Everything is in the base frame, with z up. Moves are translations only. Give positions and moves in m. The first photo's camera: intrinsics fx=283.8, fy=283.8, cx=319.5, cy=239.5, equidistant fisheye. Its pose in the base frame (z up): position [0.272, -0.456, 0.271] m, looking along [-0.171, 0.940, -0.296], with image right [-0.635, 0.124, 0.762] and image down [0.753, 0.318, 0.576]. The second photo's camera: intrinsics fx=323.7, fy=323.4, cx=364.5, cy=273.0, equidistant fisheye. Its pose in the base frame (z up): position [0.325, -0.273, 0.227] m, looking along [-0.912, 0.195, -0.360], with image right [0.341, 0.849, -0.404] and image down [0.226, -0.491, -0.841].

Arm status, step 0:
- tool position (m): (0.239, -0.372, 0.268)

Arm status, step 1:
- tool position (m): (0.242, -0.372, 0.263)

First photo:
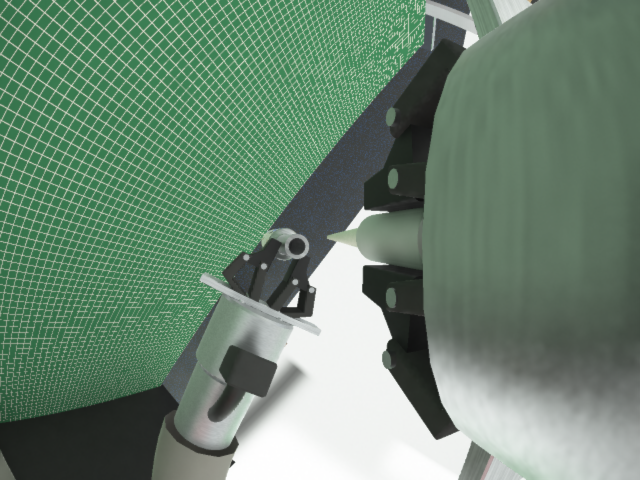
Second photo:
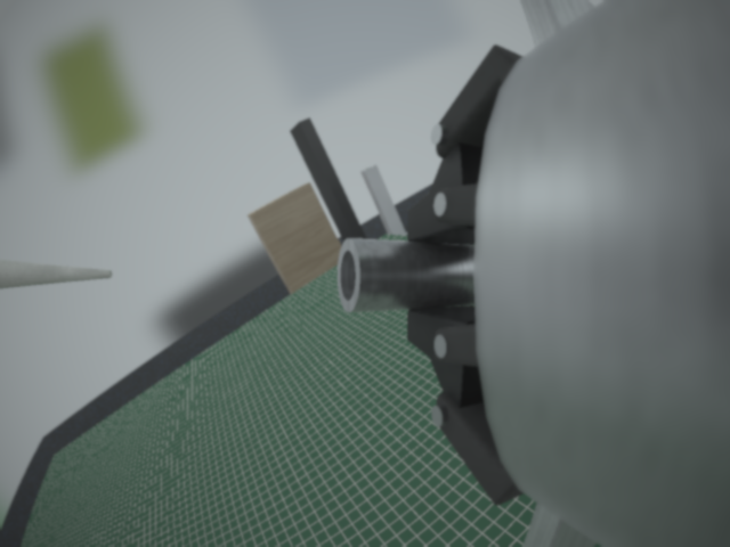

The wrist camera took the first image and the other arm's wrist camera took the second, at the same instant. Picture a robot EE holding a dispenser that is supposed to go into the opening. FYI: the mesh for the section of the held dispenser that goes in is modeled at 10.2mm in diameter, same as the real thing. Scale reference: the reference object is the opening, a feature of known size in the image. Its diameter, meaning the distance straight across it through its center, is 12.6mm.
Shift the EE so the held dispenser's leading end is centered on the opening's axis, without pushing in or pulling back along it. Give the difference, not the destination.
(0.008, 0.001, 0.001)
